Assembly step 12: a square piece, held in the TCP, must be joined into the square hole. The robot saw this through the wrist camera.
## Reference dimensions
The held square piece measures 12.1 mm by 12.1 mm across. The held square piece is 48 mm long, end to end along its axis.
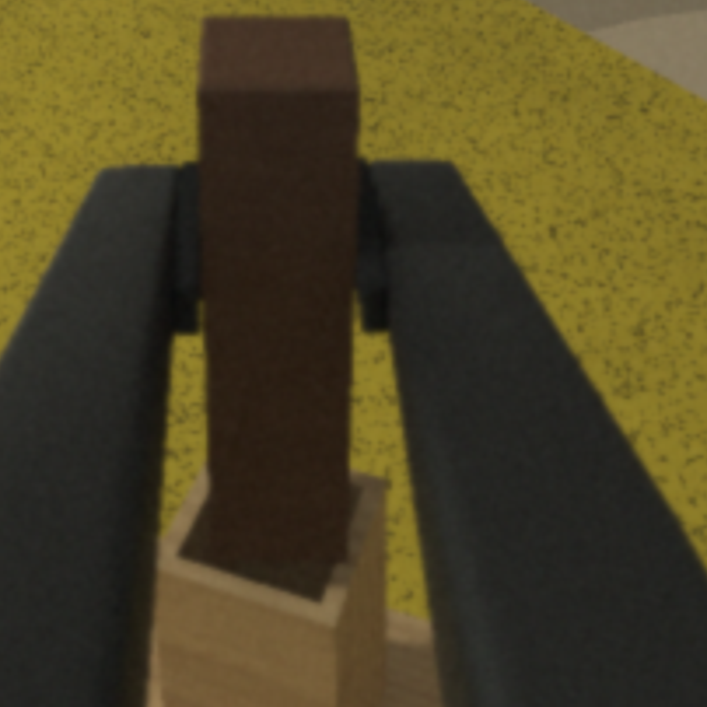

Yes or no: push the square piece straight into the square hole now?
No. Roll the square piece 20 degrees clockwise, as seen from its back end. Then guide it straight in.
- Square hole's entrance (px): (272, 521)
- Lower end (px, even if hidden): (277, 509)
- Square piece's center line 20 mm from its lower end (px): (276, 336)
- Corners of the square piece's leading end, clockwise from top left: (217, 461), (333, 464), (342, 562), (215, 559)
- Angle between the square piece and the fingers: 89 degrees
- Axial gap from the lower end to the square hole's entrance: 2 mm
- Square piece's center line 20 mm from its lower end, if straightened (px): (270, 334)
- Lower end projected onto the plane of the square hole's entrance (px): (277, 522)
